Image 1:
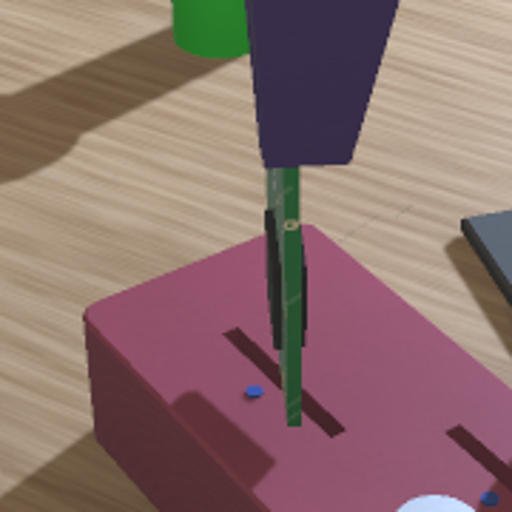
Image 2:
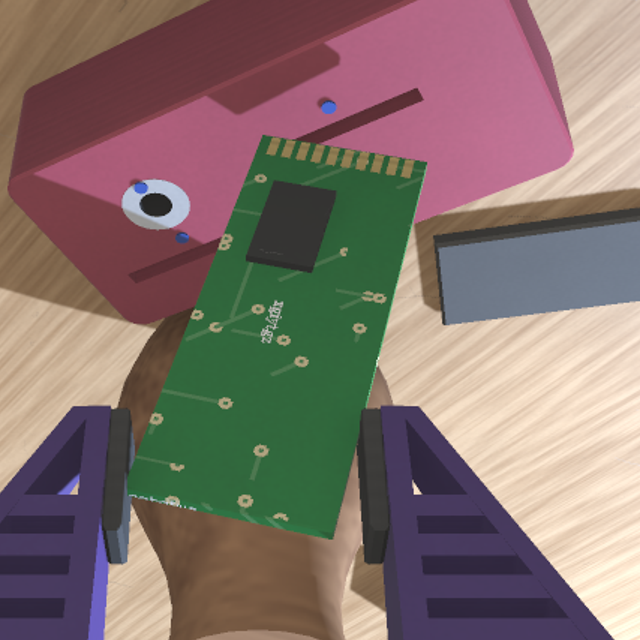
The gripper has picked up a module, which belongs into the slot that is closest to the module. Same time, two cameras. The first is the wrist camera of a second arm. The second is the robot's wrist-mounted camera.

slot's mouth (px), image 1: x=282, y=380
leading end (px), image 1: x=284, y=348
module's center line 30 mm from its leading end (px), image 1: x=281, y=179
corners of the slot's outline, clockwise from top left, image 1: x=221, y=333, x=237, y=326, x=347, y=430, x=330, y=438
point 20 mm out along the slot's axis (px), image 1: x=281, y=245
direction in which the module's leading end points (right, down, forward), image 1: [0.01, 0.59, 0.81]
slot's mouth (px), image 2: x=341, y=126
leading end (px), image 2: x=344, y=152
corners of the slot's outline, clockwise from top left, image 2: x=262, y=152, x=417, y=87, x=424, y=100, x=270, y=164
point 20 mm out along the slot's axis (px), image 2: x=349, y=230
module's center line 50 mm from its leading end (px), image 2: x=251, y=438
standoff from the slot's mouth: 4.8 mm
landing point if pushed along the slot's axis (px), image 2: x=342, y=128
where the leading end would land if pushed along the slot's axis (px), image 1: x=284, y=379

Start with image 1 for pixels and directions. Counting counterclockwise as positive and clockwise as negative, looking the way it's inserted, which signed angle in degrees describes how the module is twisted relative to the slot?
-29°

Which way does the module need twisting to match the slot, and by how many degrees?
Counterclockwise, 29°

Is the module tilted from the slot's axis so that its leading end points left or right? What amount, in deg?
0 degrees

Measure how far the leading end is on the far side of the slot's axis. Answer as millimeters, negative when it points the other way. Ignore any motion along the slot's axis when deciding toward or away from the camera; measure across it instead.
+0.1

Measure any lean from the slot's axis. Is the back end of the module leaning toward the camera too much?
Yes

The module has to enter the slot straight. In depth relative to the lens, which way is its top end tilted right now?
Toward the lens
